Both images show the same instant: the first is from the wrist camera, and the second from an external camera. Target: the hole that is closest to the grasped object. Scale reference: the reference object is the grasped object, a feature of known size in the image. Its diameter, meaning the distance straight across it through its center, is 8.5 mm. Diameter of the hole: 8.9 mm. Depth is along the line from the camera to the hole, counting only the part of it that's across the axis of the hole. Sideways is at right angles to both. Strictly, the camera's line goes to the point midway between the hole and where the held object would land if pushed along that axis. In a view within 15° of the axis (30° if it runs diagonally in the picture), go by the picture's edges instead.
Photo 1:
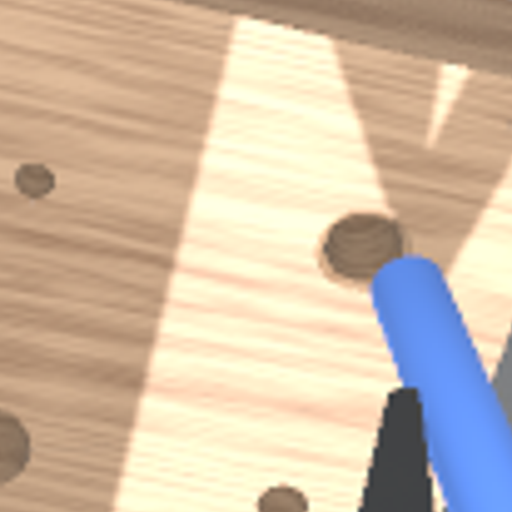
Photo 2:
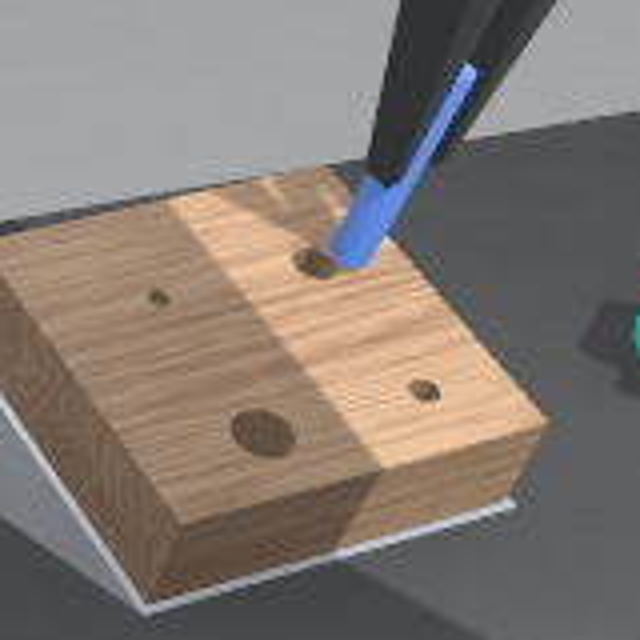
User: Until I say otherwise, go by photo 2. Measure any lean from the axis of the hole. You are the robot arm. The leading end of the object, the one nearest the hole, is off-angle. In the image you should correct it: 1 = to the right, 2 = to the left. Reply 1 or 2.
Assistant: 1
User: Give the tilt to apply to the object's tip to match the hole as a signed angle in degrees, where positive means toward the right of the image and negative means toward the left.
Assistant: +4°
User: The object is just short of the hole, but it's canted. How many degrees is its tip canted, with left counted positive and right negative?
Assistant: +4°
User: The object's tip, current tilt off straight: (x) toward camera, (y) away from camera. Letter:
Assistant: x
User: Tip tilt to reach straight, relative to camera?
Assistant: 8° away from the camera.
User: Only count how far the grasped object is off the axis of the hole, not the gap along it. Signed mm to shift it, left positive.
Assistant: 5.3 mm
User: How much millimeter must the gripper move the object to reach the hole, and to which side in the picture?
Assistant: 5.3 mm to the left
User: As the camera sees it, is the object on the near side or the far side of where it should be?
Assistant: the far side
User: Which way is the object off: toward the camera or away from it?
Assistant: Away from the camera, 2.8 mm.
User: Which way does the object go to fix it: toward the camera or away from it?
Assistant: Toward the camera, 2.8 mm.
